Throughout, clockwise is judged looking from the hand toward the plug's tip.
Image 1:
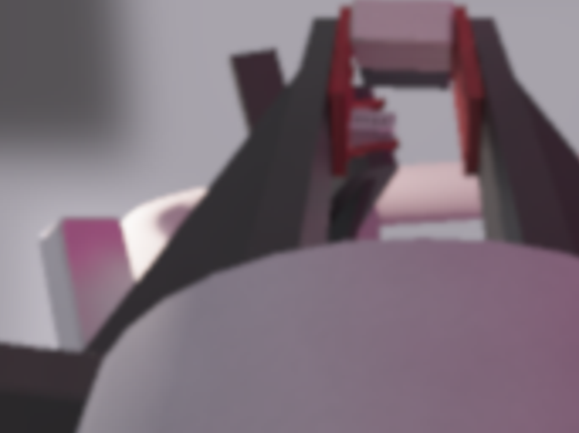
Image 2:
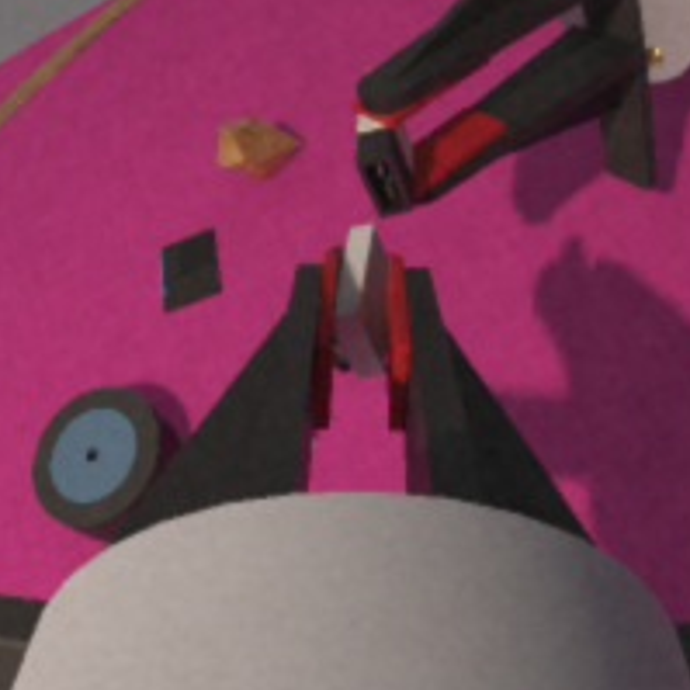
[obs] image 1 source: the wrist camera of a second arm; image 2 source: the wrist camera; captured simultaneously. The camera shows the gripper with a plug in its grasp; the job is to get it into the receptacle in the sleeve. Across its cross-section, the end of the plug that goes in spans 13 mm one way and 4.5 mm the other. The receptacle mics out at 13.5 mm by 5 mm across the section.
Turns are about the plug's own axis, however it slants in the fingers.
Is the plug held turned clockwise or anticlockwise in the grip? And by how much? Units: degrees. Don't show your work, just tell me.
21° anticlockwise
